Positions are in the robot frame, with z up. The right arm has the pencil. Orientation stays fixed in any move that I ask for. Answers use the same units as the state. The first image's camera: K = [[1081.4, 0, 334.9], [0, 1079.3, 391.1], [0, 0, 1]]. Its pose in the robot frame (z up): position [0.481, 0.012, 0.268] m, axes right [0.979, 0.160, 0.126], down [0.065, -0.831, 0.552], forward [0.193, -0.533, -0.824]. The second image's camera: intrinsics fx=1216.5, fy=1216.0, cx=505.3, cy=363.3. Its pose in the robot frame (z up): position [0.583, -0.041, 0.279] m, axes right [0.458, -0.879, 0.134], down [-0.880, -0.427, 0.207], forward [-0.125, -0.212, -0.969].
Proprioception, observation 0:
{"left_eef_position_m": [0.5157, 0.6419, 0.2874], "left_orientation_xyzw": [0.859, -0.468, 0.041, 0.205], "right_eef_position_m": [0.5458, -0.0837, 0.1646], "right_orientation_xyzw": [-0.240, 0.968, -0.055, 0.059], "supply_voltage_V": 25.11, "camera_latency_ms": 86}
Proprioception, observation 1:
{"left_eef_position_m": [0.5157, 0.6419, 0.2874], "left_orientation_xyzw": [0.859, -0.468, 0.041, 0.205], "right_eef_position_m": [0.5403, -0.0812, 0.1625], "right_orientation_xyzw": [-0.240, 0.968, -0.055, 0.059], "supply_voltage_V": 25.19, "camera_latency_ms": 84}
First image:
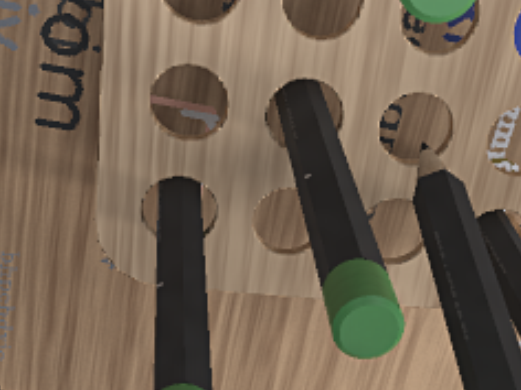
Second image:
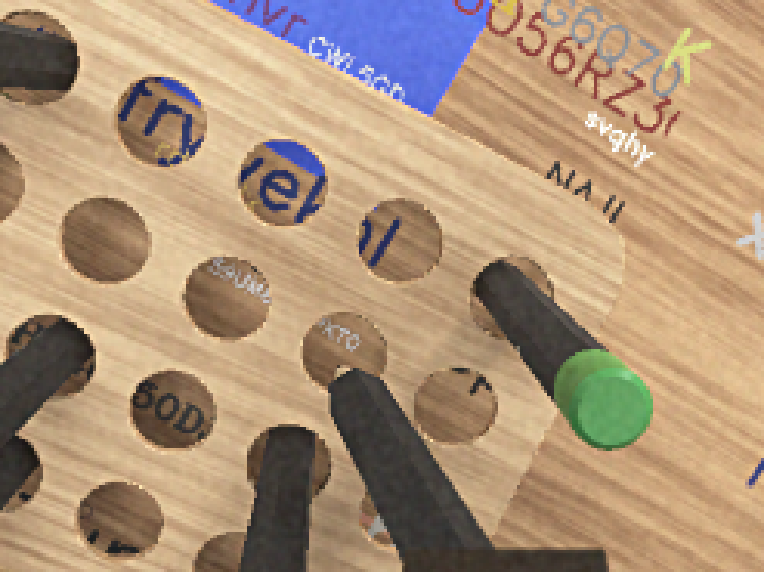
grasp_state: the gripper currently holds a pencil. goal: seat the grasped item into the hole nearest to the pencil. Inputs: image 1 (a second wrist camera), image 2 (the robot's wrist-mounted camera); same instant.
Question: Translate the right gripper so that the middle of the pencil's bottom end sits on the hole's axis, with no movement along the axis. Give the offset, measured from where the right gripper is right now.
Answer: [0.0006, -0.0006, 0.0000]

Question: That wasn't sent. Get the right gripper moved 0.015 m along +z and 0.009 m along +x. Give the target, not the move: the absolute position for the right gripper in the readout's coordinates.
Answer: [0.5493, -0.0812, 0.1775]
